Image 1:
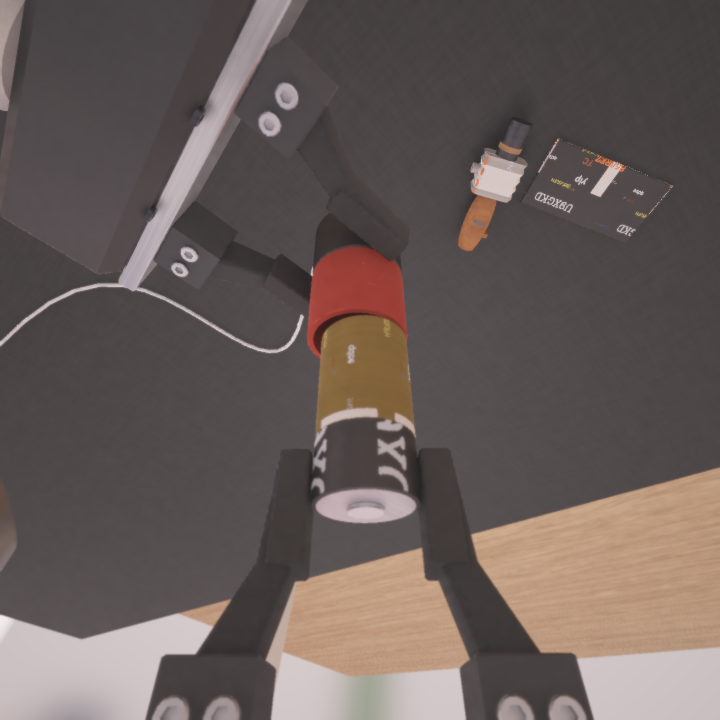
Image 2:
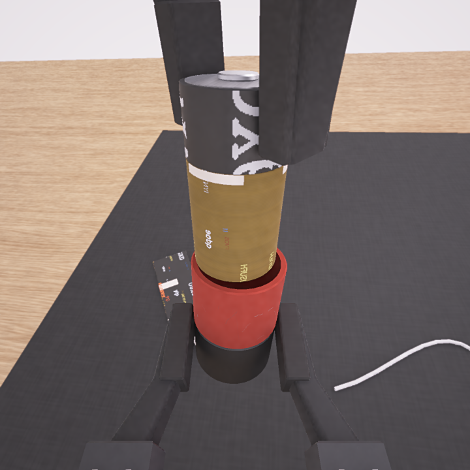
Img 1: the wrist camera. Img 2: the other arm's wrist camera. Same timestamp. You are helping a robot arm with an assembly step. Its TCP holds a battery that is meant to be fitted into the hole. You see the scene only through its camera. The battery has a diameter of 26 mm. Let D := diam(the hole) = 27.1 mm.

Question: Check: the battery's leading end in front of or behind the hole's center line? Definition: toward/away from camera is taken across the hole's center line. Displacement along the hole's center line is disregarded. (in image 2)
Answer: behind

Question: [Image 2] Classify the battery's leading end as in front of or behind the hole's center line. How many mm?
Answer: behind, 2 mm

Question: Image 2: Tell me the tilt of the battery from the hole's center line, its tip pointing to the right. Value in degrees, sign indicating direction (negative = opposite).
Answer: 2

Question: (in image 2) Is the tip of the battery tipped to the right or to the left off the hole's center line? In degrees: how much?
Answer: right, 2°

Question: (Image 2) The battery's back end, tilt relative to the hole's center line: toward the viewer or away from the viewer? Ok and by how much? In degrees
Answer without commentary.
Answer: toward, 2°

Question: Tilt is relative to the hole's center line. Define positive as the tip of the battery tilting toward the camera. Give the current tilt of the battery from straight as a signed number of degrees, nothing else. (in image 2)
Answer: -2

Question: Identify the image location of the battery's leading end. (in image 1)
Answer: [364, 343]

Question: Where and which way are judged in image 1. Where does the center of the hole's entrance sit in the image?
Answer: [357, 341]

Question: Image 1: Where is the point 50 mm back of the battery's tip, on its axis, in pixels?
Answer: [365, 507]

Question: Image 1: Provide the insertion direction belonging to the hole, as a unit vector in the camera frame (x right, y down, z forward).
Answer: [0.00, -0.82, 0.57]

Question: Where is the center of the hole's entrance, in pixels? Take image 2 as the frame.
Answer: [239, 259]

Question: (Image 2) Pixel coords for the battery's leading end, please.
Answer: [235, 254]

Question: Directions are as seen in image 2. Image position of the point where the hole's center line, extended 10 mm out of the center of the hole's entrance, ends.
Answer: [241, 233]

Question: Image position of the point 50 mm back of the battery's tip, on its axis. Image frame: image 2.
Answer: [238, 79]

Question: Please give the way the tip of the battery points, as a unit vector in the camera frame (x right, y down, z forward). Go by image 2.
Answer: [-0.01, 0.81, 0.59]

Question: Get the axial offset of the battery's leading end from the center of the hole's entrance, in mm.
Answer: 1 mm

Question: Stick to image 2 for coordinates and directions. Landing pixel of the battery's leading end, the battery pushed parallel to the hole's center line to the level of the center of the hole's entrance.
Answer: [235, 255]

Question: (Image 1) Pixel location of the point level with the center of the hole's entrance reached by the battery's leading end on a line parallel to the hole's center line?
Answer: [364, 341]

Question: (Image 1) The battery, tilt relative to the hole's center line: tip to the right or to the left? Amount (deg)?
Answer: 0°

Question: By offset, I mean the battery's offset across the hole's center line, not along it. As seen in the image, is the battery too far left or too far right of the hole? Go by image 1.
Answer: Too far right
